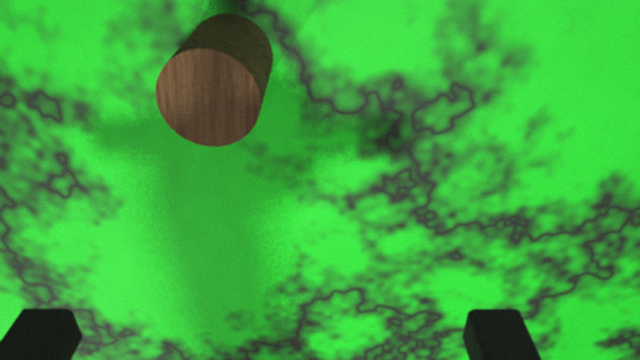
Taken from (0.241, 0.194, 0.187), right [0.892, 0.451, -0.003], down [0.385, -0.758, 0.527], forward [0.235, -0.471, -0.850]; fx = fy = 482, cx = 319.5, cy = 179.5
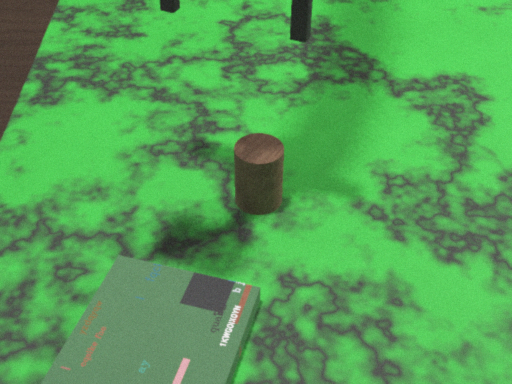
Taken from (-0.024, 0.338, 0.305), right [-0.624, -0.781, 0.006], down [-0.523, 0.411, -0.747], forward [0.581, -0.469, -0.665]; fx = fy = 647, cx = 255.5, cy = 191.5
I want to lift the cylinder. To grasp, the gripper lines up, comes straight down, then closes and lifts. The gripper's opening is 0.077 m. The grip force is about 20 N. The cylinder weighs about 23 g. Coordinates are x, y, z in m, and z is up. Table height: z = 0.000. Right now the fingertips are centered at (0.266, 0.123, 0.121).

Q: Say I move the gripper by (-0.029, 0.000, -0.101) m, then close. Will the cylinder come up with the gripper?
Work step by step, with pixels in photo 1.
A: Open fingertips: (115, 81) and (328, 81)
Their height above the table: 0.020 m
Way in: clear.
The fingers overlap it by 0.025 m from their tips.
Width at the pads: 0.032 m
Once gripped, the pads press on it head-on.
Weight: about 23 g
Center of mass: (221, 75), 0.003 m horizontally from the middle of where it's gripped
The pads can hold that.
Answer: Yes.
